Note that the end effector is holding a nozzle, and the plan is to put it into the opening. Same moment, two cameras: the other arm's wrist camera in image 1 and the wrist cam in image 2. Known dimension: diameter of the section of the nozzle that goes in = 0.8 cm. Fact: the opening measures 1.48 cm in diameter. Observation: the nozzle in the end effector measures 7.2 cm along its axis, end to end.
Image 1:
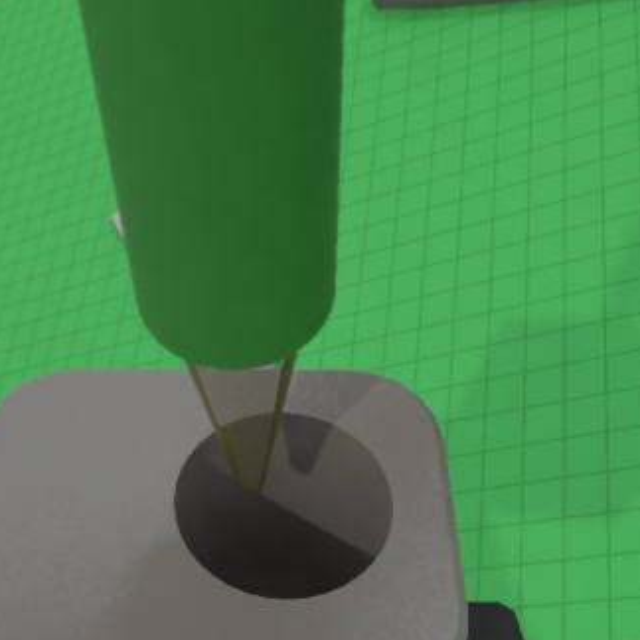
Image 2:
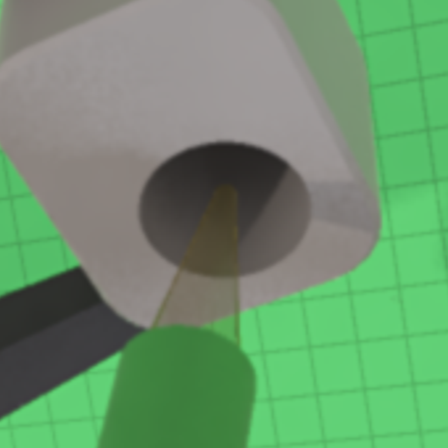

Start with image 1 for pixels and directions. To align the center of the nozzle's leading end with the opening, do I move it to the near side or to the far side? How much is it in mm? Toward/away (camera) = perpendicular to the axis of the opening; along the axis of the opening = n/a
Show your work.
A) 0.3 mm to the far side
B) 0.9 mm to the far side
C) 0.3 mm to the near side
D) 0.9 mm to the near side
Image 1: leading end at (251, 485), opening at (283, 500)
Image 2: leading end at (225, 191), opening at (224, 212)
Let g be the gap along the axis, d the offset away from image 1's camera, and s the offset to the right in image 1
s ≈ -2.2 mm
In image 1 it looks 0.9 mm out along the axis: 0.54 g + 0.84 d + 0.02 s = 0.9
In image 2 it looks -1.7 mm out along the axis: 0.62 g - 0.27 d + 0.74 s = -1.7
Solving: g = 0.3 mm, d = 0.9 mm
Answer: D
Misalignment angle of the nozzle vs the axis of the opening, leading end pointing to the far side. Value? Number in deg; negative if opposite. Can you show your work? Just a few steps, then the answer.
Leading end at (251, 485)
30 mm back along its center line: (228, 202)
If it were straight, that would be at (266, 153)
The difference has a component of 47.4 px to the near side
At about 14.13 px/mm, that's 47.4 / 14.13 = 3.4 mm
Its tail end leans asin(3.4 / 30) = 7° that way, so its leading end points to the far side
Answer: 7
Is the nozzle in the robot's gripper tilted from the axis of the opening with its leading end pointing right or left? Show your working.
Leading end at (251, 485)
30 mm back along its center line: (228, 202)
If it were straight, that would be at (266, 153)
The difference has a component of 33.0 px left
At about 20.47 px/mm, that's 33.0 / 20.47 = 1.6 mm
Its tail end leans asin(1.6 / 30) = 3° that way, so its leading end points right
Answer: right
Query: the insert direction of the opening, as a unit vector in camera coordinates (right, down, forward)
[0.00, 0.64, 0.77]
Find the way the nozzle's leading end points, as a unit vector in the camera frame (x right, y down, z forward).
[0.06, 0.55, 0.83]
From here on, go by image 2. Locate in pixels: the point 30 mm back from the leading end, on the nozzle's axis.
(173, 442)
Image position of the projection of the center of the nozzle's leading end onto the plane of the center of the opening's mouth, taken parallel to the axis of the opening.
(225, 189)
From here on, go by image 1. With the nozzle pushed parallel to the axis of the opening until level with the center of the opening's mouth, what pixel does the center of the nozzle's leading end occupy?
(251, 487)
